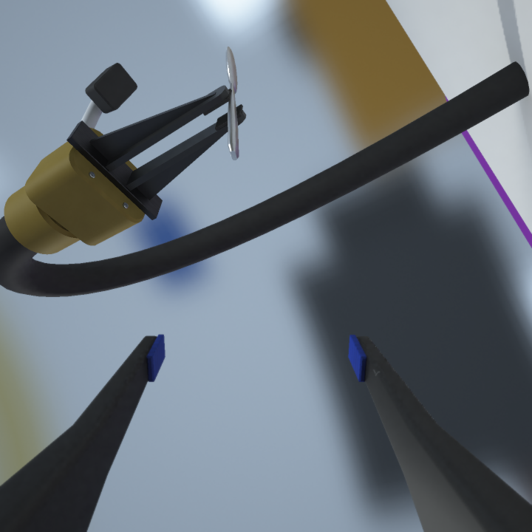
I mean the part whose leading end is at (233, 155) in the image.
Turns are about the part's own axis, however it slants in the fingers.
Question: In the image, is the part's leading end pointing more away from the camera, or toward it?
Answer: toward
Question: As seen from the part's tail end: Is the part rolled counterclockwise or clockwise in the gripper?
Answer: counterclockwise
